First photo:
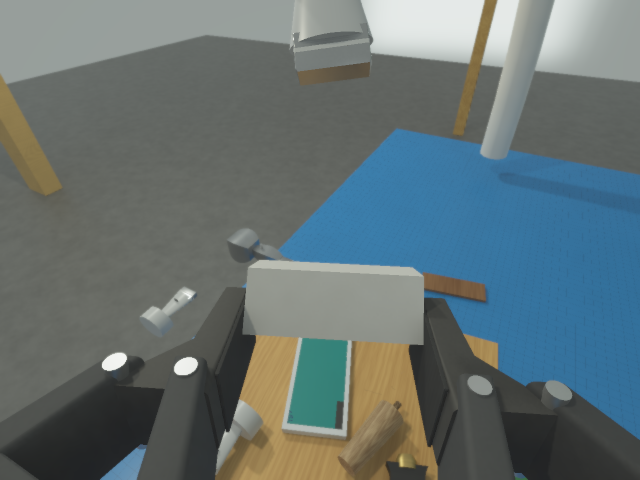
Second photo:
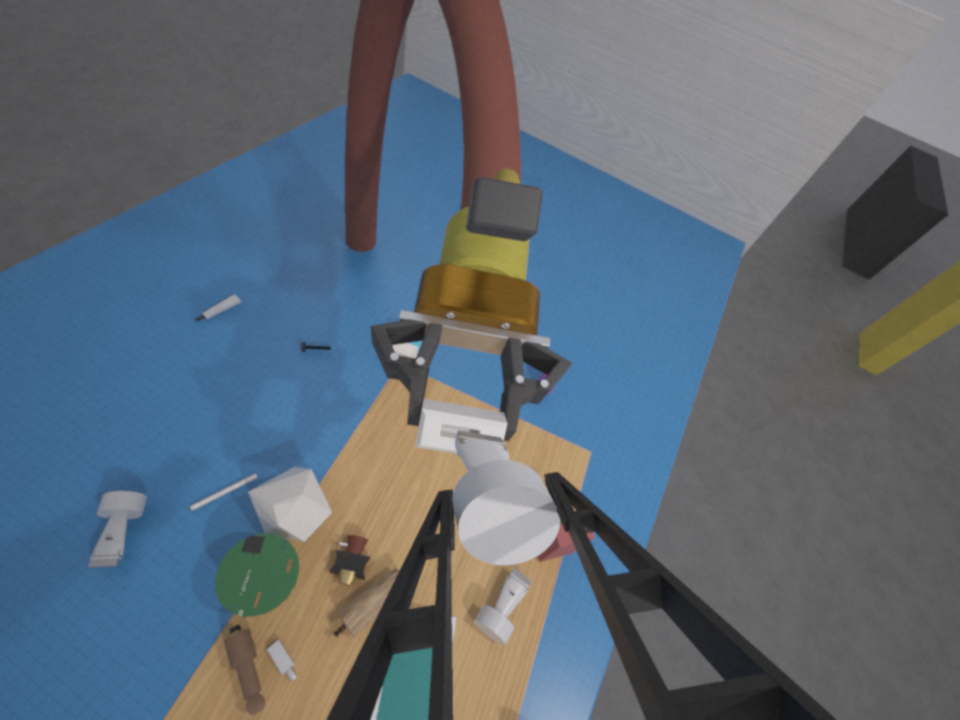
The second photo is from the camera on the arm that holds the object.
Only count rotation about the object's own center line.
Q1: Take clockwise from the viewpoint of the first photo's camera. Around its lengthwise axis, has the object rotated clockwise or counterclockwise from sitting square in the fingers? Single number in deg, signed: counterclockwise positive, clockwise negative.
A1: 23
